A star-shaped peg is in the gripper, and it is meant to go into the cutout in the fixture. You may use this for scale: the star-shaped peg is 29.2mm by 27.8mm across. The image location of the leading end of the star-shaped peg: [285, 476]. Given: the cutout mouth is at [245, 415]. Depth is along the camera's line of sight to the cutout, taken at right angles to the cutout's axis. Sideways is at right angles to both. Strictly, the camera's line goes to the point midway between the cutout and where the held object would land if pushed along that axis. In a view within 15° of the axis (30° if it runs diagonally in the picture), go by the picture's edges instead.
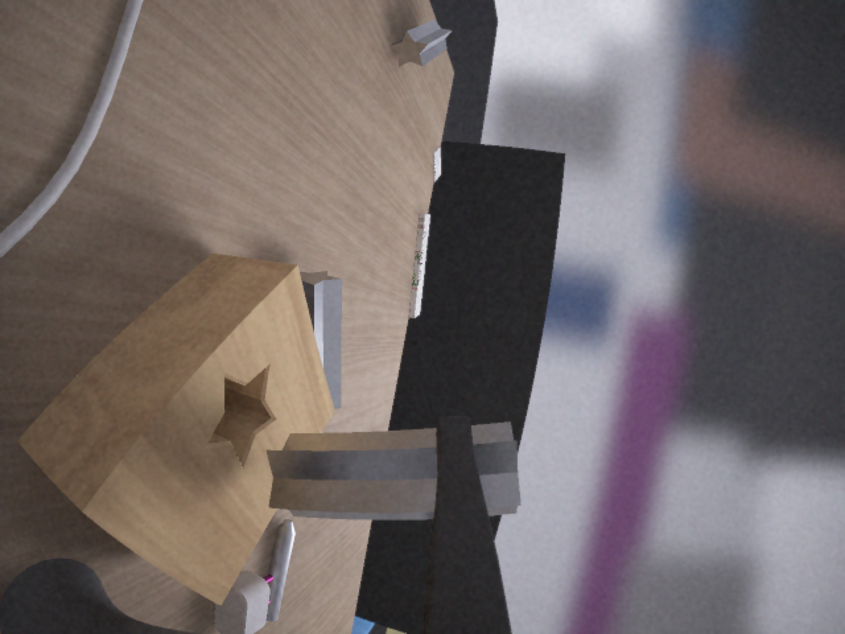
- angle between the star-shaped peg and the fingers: 87.6°
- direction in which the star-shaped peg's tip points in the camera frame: [-0.99, 0.10, 0.14]
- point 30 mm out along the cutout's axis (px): [327, 444]
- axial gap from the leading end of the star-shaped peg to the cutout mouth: 12.6 mm
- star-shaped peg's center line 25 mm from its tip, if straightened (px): [353, 501]
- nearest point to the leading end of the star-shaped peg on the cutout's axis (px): [277, 427]
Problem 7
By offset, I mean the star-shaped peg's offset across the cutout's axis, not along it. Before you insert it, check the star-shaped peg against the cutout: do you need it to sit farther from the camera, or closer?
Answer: Closer
